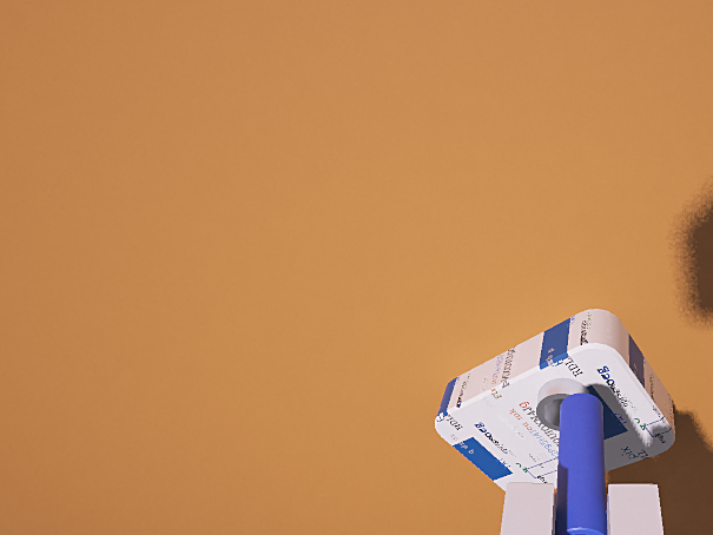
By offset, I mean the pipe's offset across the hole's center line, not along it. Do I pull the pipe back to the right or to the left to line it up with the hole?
left

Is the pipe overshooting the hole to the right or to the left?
right

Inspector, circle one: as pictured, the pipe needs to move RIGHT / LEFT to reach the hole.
Left

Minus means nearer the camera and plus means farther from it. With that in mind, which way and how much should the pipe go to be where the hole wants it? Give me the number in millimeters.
+10.2 mm

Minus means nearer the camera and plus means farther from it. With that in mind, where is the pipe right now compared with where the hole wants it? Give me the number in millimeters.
-10.2 mm

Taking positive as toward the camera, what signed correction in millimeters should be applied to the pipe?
-10.2 mm

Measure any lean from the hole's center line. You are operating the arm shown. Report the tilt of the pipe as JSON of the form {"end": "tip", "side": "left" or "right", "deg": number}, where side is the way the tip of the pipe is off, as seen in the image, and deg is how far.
{"end": "tip", "side": "left", "deg": 3}
